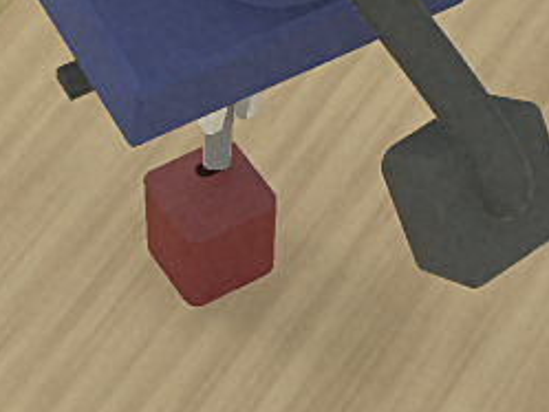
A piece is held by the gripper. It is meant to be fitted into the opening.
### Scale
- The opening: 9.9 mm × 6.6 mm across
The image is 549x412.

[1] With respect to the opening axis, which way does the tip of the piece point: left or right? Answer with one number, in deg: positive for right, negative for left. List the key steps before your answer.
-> Tip at (216, 162)
10 mm back along its center line: (217, 142)
If it were straight, that would be at (216, 142)
The difference has a component of 1.1 px right
At about 3.02 px/mm, that's 1.1 / 3.02 = 0.4 mm
Its tail end leans asin(0.4 / 10) = 2° that way, so its tip points left
Final answer: -2

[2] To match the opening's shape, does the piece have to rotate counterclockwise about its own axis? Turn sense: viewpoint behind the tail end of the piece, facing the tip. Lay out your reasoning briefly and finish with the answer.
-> Across its tip, its midline runs from (202, 162) to (230, 161)
Matched to the opening, that would run from (204, 167) to (228, 157)
So it's rolled about 26° clockwise
Final answer: yes

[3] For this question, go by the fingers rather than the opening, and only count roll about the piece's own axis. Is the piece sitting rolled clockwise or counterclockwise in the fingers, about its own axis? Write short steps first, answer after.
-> Across its tip, its midline runs from (202, 162) to (230, 161)
Square in the fingers, that would run from (204, 167) to (228, 157)
So it's rolled about 26° clockwise
Final answer: clockwise

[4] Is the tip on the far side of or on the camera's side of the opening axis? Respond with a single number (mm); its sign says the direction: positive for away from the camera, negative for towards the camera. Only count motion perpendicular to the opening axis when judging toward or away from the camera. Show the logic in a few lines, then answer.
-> Tip at (216, 162), opening at (208, 167)
Gap along the axis ≈ 0.3 mm
Pushed straight in, it lands at (216, 162)
Its miss has a component of 4.9 px away from the camera
Scale that way ≈ 2.31 px/mm
Offset = 4.9 / 2.31 = 2.1 mm
Final answer: 2.1

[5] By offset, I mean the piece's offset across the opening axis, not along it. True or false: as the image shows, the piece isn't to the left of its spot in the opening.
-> True

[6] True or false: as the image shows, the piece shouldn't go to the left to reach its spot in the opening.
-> False

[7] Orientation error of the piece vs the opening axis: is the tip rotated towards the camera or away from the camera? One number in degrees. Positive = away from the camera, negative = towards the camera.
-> -1
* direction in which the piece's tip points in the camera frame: [-0.03, 0.54, 0.84]
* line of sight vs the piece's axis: 41°
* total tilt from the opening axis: 2°
